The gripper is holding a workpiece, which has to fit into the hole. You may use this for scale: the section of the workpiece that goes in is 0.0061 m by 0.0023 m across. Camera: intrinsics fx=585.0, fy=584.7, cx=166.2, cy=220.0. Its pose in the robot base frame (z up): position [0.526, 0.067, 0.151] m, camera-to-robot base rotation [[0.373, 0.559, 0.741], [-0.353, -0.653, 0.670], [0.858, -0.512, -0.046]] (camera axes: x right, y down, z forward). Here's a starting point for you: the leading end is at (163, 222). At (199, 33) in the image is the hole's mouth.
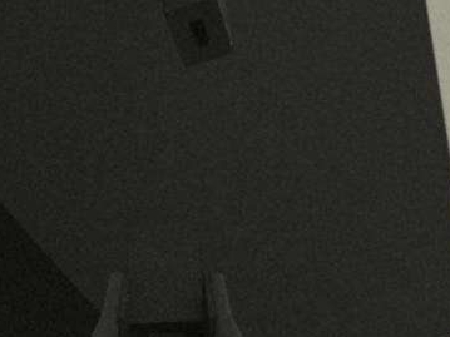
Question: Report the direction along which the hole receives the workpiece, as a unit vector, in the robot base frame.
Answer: [0.00, 0.94, 0.35]
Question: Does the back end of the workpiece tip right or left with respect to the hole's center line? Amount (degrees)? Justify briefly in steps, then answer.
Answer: Leading end at (163, 222)
20 mm back along its center line: (166, 296)
If it were straight, that would be at (166, 298)
The difference has a component of 0.2 px right
At about 4.81 px/mm, that's 0.2 / 4.81 = 0.0 mm
Its back end leans asin(0.0 / 20) = 0° that way
=> 0°
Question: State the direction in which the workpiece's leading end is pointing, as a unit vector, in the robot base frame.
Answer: [0.05, 0.94, 0.34]
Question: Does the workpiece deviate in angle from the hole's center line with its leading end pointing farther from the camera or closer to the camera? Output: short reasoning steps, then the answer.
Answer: If it were straight, the workpiece would be seen about 53° from end-on
It's seen about 49° from end-on
Its back end leans 53 - 49 = 4° closer to the camera, so its leading end points farther from the camera
=> Farther
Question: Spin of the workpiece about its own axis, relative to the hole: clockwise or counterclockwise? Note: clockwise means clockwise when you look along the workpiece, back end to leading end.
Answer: Clockwise
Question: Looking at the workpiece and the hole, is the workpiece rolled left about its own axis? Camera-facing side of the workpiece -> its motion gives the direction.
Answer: No
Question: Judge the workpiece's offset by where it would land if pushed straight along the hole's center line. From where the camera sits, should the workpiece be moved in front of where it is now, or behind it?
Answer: in front
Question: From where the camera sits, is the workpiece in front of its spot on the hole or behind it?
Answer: behind
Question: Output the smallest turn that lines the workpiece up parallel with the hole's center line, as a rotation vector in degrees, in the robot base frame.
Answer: [1, -1, 3]
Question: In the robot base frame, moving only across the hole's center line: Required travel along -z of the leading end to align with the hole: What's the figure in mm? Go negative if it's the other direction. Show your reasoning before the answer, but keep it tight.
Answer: Move right ≈ 10.5 mm, along [0.31, -0.34, 0.89]
Move farther from the camera ≈ -30.2 mm, along [0.95, 0.11, -0.29]
z: 10.5 × 0.89 + -30.2 × -0.29 = 18.1 mm
=> -18.1
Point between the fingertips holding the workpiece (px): (166, 303)
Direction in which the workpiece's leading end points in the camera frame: [-0.03, -0.76, 0.65]
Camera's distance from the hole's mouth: 13.3 cm
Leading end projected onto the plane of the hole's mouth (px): (161, 137)
